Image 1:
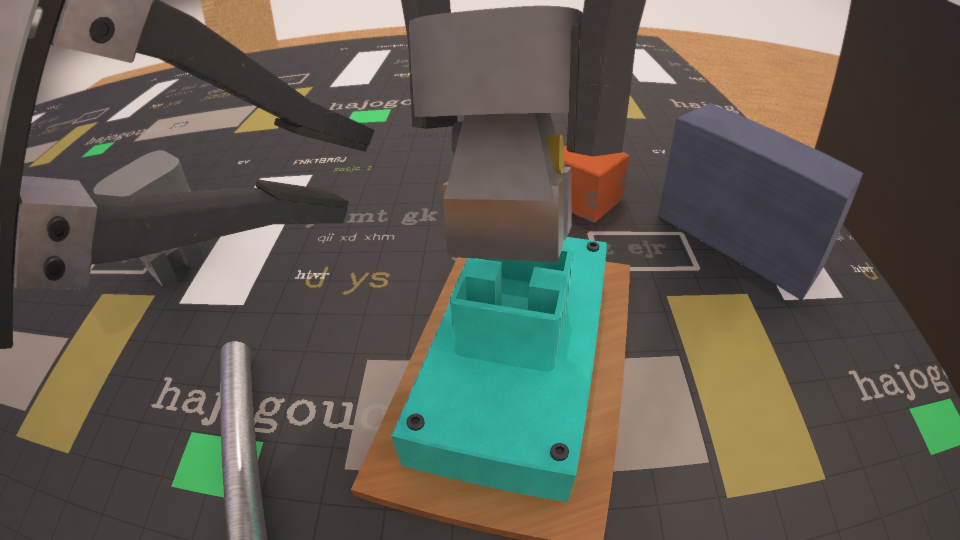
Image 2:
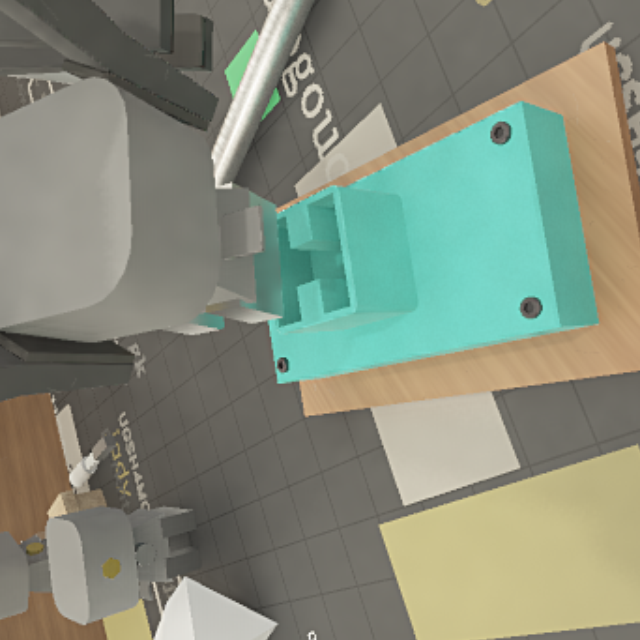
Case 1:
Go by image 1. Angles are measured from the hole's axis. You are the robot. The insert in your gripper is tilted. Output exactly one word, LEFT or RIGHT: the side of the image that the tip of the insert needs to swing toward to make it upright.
LEFT
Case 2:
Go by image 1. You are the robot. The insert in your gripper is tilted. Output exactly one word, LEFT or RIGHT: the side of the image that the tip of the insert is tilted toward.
RIGHT
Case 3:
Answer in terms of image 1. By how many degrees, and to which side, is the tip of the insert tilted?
2.5° to the right
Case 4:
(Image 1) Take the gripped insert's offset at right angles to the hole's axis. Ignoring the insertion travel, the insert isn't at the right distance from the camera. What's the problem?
It's too close to the camera.
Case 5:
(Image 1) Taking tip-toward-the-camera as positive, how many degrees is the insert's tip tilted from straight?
20.1 degrees
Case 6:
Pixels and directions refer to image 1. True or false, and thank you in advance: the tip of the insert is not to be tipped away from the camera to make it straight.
False
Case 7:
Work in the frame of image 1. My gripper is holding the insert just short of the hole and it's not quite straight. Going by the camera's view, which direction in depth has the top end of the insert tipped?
Away from the camera
